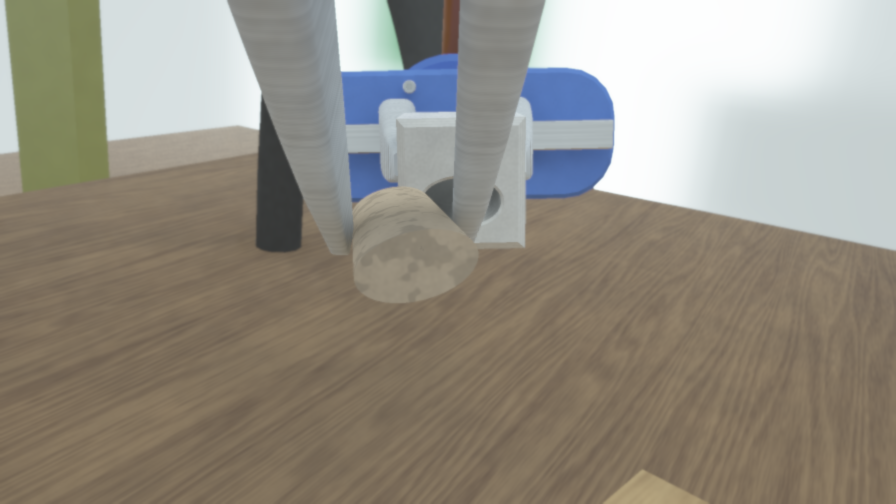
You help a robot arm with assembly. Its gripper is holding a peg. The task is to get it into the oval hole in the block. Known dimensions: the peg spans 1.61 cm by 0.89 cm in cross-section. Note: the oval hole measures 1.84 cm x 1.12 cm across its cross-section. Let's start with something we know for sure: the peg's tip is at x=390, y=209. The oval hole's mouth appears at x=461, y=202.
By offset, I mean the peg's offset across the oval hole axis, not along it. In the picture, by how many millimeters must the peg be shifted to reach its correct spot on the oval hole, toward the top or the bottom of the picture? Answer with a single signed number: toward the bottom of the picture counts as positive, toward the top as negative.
+1.8 mm

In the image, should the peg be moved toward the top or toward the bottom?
Bottom

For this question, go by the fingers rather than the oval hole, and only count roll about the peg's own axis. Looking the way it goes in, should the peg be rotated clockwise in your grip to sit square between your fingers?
Yes

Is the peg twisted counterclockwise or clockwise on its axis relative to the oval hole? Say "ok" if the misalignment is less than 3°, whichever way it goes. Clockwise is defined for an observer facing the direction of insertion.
Counterclockwise

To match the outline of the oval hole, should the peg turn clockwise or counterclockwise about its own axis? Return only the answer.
Clockwise

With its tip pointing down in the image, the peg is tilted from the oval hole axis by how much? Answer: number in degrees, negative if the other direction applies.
2

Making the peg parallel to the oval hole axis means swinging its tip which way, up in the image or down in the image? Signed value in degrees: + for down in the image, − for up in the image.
-2

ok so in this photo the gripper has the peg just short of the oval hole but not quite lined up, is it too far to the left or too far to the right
too far to the left

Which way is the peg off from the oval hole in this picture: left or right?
left

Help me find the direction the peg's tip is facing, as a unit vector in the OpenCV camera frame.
[-0.13, -0.18, 0.97]

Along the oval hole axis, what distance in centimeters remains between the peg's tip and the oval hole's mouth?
Hard to tell when looking along the axis: about 1.30 to 3.10 cm. A side view would settle it.

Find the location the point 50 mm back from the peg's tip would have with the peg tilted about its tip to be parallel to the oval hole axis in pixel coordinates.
x=363, y=272

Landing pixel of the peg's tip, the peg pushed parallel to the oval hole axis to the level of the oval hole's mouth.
x=397, y=194
